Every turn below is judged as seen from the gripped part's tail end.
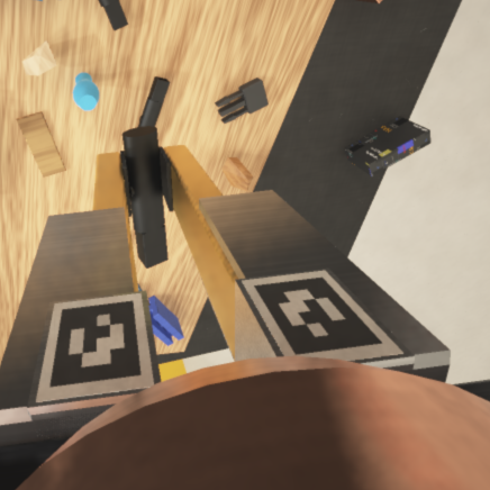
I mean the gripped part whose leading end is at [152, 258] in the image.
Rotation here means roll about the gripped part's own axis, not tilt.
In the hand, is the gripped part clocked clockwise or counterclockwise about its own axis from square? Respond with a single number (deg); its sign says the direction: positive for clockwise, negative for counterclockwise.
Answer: -20
